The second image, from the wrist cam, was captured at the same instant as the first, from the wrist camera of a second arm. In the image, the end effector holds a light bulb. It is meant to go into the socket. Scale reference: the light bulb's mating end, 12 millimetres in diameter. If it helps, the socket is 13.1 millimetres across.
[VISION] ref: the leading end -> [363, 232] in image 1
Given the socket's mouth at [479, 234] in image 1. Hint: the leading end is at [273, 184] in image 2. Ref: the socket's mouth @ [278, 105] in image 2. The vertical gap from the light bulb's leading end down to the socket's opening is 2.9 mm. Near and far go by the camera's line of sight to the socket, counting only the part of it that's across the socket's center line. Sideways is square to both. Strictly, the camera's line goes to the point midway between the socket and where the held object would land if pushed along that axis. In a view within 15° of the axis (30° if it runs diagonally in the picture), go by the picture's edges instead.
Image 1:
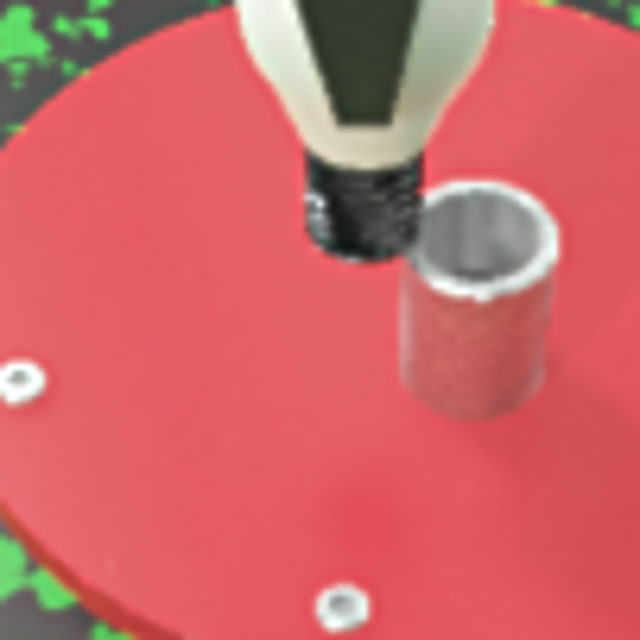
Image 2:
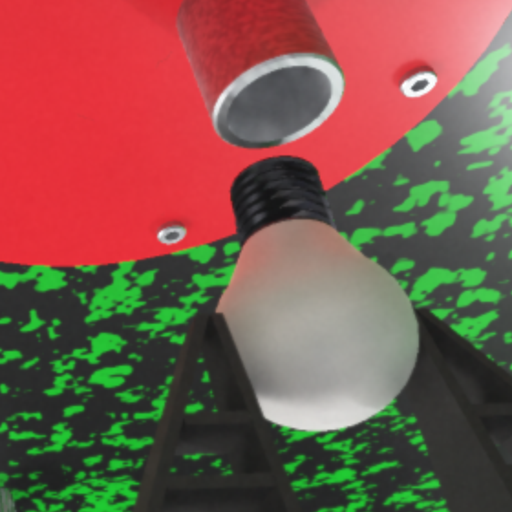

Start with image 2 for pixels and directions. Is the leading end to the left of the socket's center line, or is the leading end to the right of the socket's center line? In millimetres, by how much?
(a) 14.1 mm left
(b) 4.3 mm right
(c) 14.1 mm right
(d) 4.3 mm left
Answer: d

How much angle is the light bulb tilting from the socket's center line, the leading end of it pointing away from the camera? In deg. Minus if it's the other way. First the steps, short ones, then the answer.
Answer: Leading end at [273, 184]
30 mm back along its center line: [317, 365]
If it were straight, that would be at [349, 368]
The difference has a component of 10.8 px nearer to the camera
At about 3.87 px/mm, that's 10.8 / 3.87 = 2.8 mm
Its rear end leans asin(2.8 / 30) = 5° that way, so its leading end points further from the camera
So: 5

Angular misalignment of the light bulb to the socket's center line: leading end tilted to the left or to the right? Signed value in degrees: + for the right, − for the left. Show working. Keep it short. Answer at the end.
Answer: Leading end at [273, 184]
30 mm back along its center line: [317, 365]
If it were straight, that would be at [349, 368]
The difference has a component of 27.4 px to the left
At about 9.18 px/mm, that's 27.4 / 9.18 = 3.0 mm
Its rear end leans asin(3.0 / 30) = 6° that way, so its leading end points to the right
So: 6

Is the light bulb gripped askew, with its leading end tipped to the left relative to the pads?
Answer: no

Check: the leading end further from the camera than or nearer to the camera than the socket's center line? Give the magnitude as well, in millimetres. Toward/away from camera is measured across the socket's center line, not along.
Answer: 11.3 mm further

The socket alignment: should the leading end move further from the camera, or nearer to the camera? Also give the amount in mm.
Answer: 11.3 mm nearer
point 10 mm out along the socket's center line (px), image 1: [484, 161]
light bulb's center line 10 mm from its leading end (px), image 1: [364, 148]
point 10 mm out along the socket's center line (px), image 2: [303, 161]
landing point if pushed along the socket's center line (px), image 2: [267, 168]
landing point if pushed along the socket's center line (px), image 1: [363, 253]
